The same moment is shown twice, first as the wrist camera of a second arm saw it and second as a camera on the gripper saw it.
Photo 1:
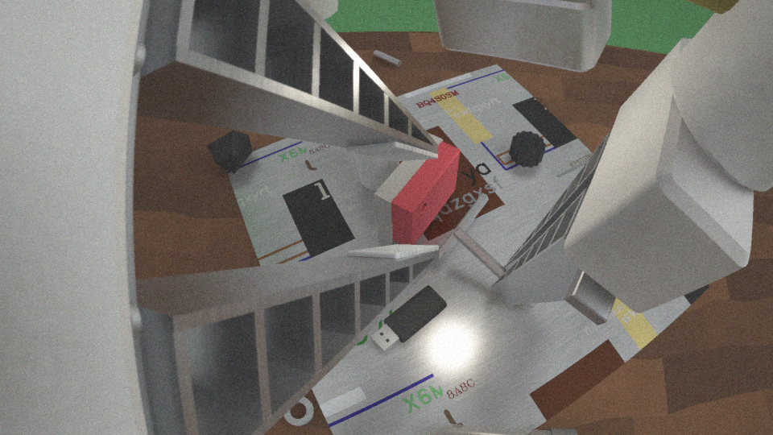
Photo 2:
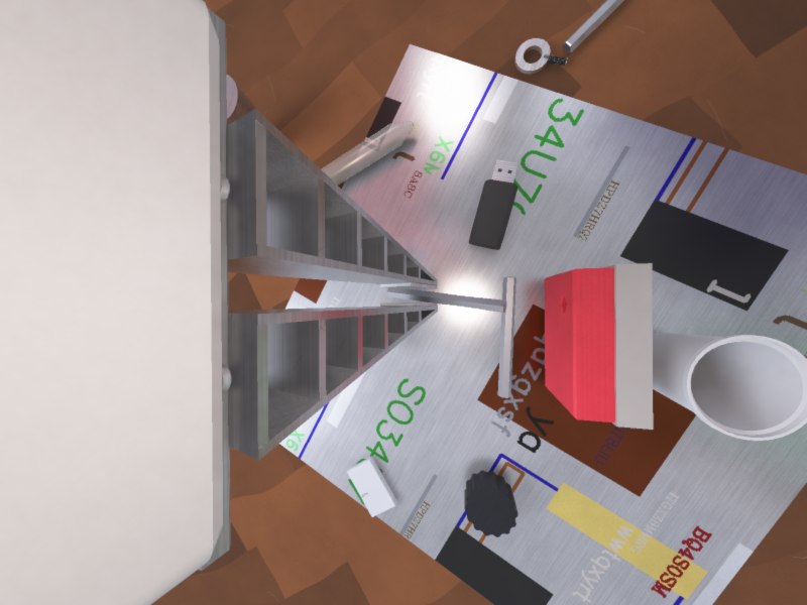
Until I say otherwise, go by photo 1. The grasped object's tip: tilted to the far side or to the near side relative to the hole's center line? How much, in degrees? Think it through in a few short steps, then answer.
If it were straight, the grasped object would be seen about 78° from end-on
It's seen about 89° from end-on
Its rear end leans 89 - 78 = 11° to the far side, so its tip points to the near side
Answer: Near side, 11°

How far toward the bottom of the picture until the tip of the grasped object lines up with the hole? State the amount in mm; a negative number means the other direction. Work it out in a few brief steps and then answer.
Tip at [456, 230], hole at [424, 208]
Gap along the axis ≈ 22.4 mm
Pushed straight in, it lands at [424, 214]
Its miss has a component of 5.3 px toward the bottom of the picture
Scale that way ≈ 1.64 px/mm
Offset = 5.3 / 1.64 = 3.2 mm
Answer: -3.2

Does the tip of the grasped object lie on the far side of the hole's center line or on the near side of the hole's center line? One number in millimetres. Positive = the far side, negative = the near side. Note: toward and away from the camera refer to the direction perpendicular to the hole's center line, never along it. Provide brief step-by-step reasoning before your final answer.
Photo 1: tip at [456, 230], hole at [424, 208]
Photo 2: tip at [505, 306], hole at [563, 304]
Let g be the gap along the axis, d the offset away from photo 1's camera, and s the offset downward in photo 1
s ≈ 3.2 mm
In photo 1 it looks 23.5 mm out along the axis: 0.96 g + 0.29 d = 23.5
In photo 2 it looks 1.0 mm across the axis (down is positive): 0.52 d - 0.85 s = 1.0
Solving: g = 22.3 mm, d = 7.2 mm
Answer: 7.2
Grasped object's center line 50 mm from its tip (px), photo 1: [515, 286]
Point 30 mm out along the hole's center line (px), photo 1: [467, 230]
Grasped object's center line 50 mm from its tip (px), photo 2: [413, 295]
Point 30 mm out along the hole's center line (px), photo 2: [490, 304]
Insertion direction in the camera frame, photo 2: [0.97, -0.01, -0.23]
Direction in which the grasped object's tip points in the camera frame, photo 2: [0.86, 0.12, -0.50]
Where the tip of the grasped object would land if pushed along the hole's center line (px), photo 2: [557, 306]

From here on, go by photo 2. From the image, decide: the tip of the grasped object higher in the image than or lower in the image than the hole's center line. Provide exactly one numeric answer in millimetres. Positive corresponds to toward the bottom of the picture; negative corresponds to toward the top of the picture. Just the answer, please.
0.9
